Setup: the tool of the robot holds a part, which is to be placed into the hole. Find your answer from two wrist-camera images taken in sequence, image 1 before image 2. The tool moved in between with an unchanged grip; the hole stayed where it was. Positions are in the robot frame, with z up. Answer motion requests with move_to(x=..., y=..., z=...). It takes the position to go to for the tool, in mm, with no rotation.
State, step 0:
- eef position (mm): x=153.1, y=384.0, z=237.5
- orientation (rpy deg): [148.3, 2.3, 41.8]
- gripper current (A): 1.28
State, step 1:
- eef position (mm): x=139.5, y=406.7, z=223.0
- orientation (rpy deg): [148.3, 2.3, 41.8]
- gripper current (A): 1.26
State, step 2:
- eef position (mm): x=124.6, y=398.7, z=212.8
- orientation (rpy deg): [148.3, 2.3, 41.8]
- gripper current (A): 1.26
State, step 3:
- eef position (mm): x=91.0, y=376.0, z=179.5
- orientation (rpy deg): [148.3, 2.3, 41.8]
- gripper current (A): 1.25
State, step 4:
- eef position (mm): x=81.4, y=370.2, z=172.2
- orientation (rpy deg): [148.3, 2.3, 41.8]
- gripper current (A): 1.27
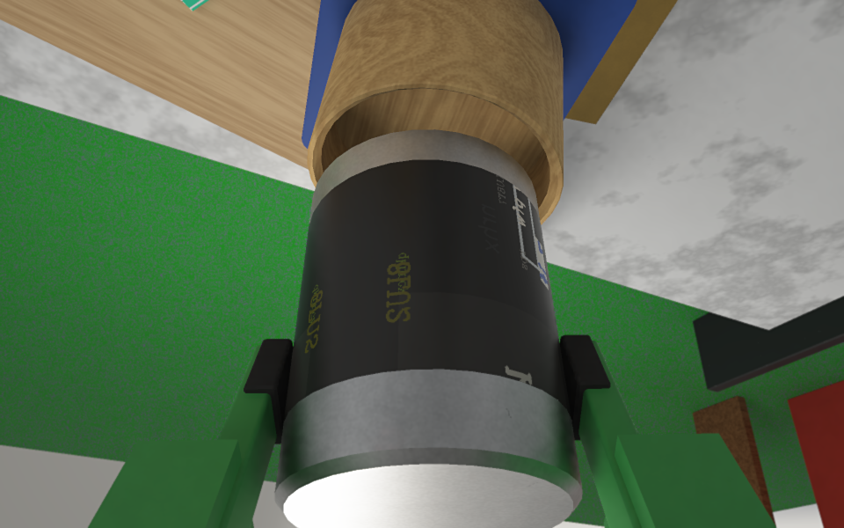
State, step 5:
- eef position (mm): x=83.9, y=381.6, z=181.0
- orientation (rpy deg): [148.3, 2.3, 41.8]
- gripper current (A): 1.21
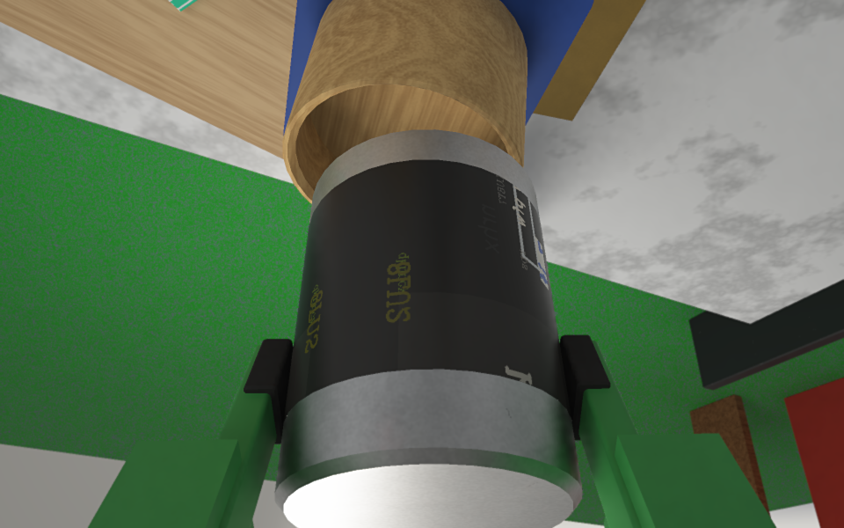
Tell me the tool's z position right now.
181.0 mm

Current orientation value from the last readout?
[148.3, 2.3, 41.8]

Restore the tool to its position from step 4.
move_to(x=81.4, y=370.2, z=172.2)
